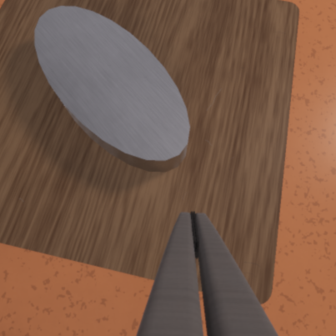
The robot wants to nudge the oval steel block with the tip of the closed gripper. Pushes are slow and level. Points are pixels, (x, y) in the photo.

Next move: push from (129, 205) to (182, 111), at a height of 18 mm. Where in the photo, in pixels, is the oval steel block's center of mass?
(110, 85)

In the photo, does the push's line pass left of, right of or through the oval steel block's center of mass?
Right of it

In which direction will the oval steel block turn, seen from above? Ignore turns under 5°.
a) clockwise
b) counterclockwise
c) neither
b
